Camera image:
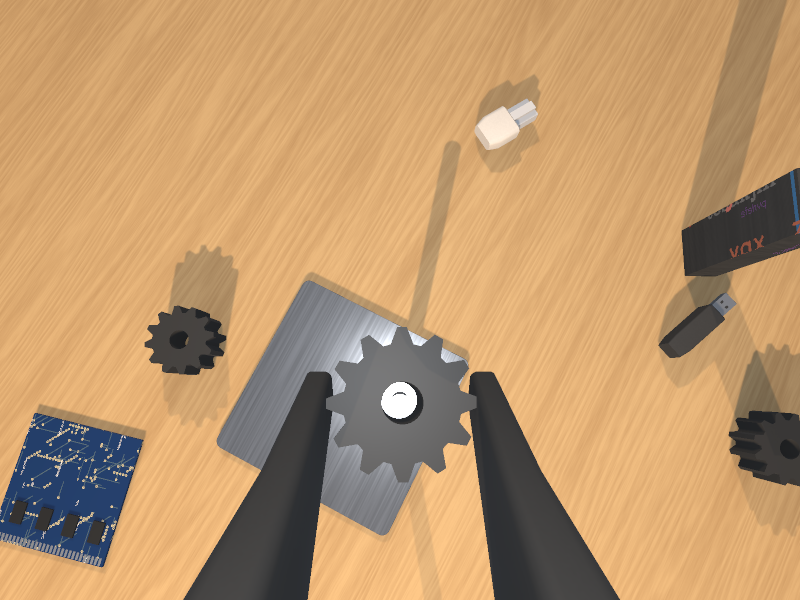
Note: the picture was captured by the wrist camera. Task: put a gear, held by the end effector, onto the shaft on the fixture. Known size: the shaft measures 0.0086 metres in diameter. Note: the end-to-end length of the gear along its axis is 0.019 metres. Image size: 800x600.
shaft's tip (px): (399, 404)
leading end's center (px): (398, 400)
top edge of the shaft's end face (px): (399, 394)
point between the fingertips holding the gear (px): (400, 388)
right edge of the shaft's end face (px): (410, 404)
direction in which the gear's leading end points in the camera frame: [-0.05, 0.17, 0.98]
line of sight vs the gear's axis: 3°
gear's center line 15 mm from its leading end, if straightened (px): (398, 402)
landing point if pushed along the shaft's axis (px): (399, 394)
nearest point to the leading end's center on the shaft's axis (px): (399, 415)
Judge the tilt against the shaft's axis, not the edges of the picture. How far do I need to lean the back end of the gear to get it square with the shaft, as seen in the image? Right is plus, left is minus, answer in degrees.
-3°
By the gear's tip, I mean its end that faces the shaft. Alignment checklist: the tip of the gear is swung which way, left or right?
left
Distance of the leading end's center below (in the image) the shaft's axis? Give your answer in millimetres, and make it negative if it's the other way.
-4.1
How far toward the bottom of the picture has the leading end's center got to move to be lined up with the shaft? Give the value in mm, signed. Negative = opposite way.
4.1
